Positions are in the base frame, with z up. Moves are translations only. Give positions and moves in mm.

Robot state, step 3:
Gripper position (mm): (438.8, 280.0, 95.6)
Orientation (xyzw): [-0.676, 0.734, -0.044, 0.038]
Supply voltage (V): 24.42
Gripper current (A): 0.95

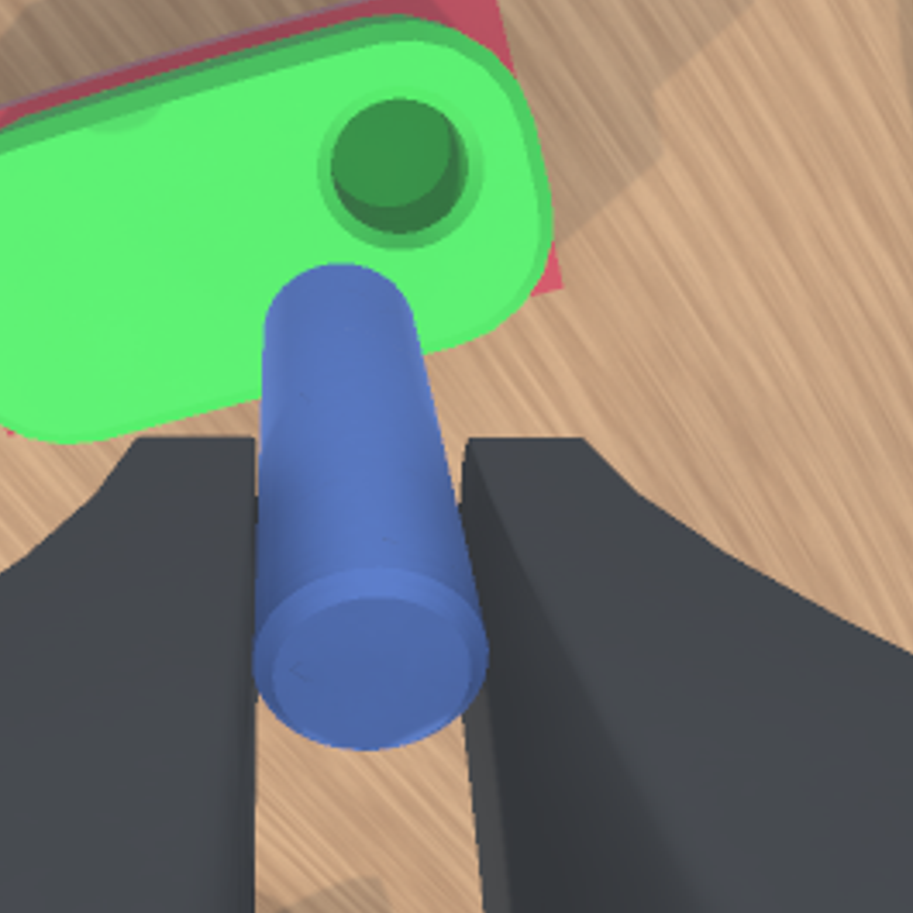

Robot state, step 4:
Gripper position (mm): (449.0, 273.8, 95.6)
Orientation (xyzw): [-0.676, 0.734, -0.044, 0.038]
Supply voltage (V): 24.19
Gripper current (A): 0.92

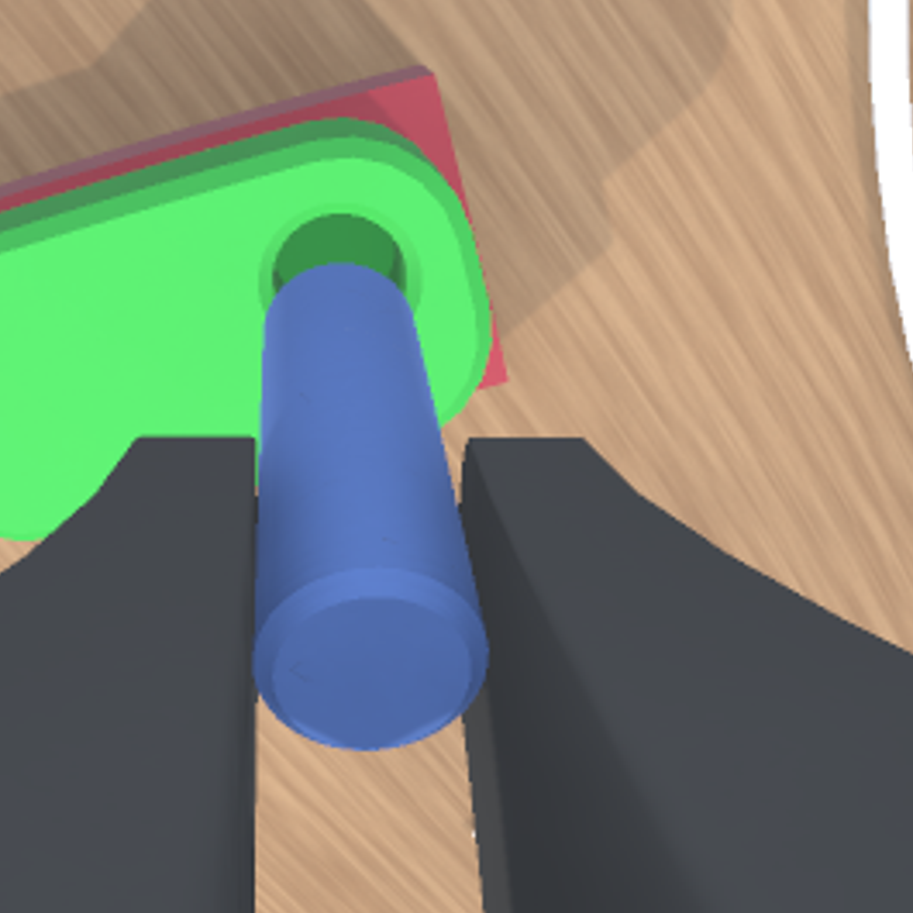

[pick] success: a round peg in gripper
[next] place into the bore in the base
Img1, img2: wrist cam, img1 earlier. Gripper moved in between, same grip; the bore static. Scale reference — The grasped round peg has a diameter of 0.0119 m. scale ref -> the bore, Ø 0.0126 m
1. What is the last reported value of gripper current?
0.92 A
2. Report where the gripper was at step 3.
(438.8, 280.0, 95.6)
